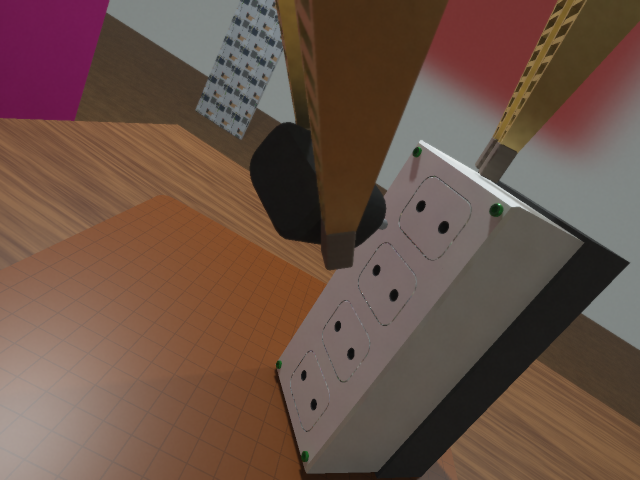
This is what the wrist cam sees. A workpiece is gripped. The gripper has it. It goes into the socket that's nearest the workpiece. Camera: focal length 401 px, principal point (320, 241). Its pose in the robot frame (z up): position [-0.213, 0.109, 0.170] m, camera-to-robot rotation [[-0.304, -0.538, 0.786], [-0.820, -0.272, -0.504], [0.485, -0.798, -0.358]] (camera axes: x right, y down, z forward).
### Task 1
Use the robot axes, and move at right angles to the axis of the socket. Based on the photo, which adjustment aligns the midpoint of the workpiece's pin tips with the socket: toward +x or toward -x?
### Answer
-x
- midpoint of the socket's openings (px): (431, 216)
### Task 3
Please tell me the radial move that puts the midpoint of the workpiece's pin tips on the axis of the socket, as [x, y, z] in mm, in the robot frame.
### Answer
[-1.5, 0.0, 6.9]
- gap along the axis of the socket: 29 mm
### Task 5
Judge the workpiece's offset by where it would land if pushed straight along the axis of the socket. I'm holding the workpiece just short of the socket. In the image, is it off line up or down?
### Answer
down
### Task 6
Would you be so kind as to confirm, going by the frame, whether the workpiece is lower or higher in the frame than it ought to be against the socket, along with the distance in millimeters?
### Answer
Lower, 6 mm
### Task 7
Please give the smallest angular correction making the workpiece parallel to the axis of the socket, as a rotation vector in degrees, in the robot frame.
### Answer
[-4, 0, -22]
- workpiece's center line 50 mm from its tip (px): (288, 179)
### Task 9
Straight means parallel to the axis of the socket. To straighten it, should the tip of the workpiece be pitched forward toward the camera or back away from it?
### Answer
The tip should be pitched forward toward the camera.
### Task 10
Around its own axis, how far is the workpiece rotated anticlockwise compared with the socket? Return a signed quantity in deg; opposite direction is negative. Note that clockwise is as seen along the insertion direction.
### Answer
-14
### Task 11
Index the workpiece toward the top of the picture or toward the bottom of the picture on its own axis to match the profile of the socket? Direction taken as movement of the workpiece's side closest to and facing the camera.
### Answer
up
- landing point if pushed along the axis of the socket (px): (420, 227)
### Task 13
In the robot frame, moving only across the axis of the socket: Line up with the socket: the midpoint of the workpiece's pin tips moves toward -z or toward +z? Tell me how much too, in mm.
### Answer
+z, 7 mm
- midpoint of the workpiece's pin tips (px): (371, 207)
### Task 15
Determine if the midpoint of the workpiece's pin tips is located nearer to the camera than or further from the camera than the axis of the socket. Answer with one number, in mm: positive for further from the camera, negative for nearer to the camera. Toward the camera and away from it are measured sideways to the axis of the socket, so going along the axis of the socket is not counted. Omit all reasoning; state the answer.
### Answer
3
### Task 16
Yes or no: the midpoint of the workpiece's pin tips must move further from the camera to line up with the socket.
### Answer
no
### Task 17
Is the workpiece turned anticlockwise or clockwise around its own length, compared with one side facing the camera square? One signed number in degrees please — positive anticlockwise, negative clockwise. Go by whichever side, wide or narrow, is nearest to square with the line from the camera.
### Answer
-33
